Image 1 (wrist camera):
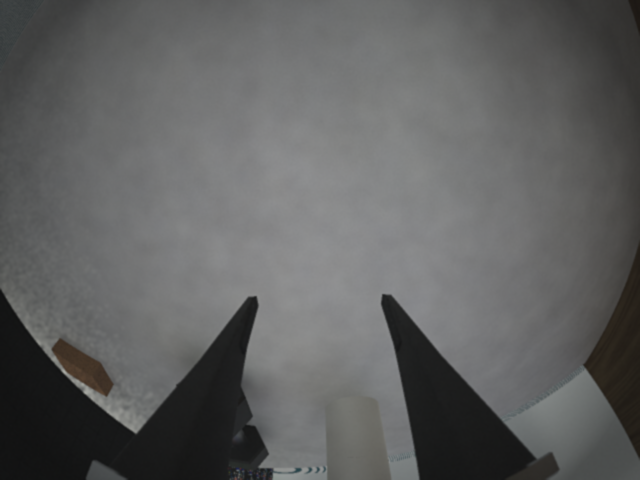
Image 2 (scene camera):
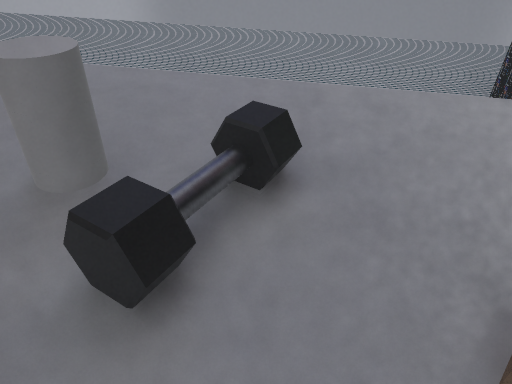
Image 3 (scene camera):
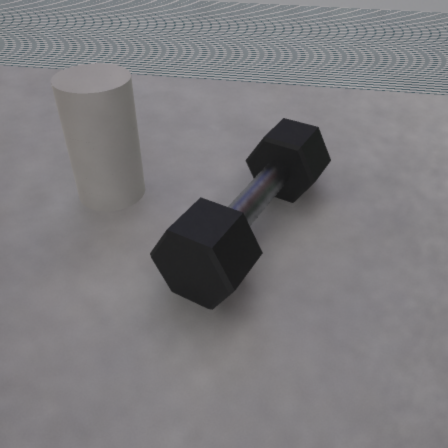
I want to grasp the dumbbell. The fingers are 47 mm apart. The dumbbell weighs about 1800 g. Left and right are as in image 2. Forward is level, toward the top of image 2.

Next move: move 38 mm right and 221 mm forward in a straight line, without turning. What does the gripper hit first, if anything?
The cylinder
